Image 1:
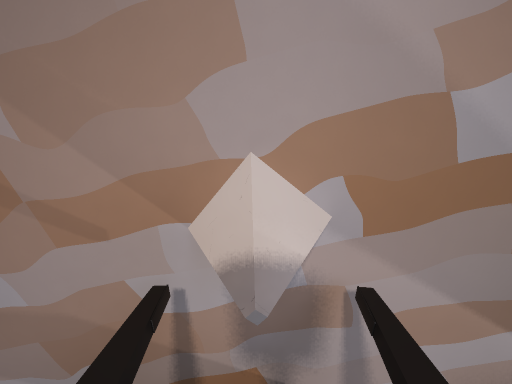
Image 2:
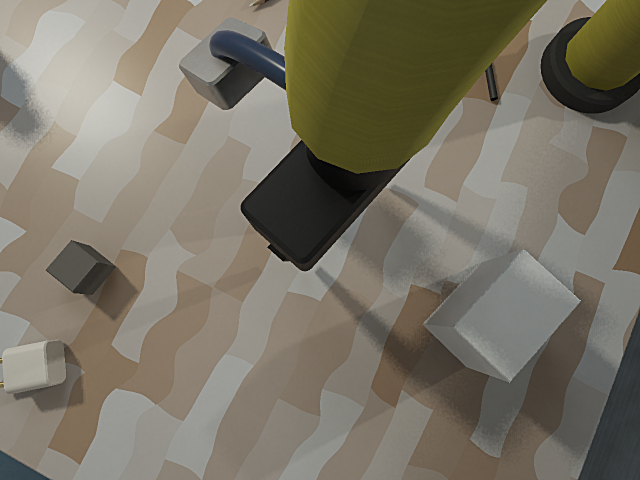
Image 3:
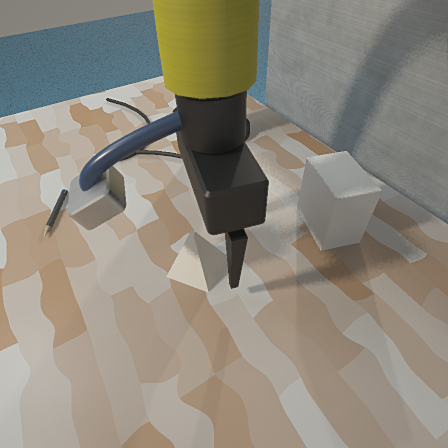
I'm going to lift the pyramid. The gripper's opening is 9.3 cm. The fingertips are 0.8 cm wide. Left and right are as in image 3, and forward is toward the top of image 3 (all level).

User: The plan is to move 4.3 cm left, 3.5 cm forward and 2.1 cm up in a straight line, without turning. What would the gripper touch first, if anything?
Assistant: The pyramid
